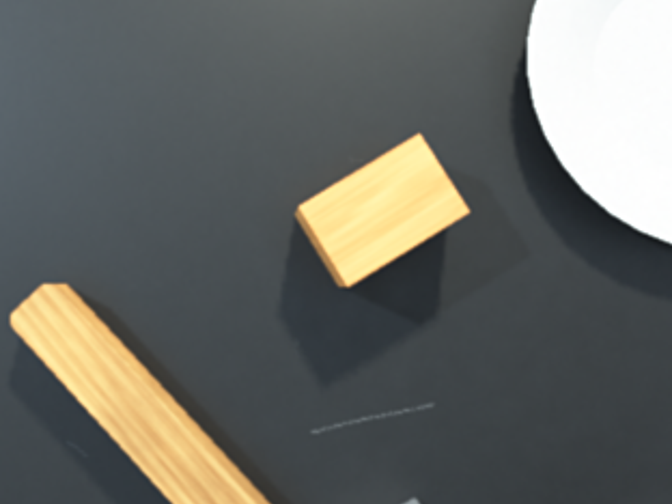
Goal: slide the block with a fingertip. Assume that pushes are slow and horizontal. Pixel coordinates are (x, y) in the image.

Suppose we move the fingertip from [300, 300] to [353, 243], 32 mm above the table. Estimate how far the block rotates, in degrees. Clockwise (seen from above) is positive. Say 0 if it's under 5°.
0
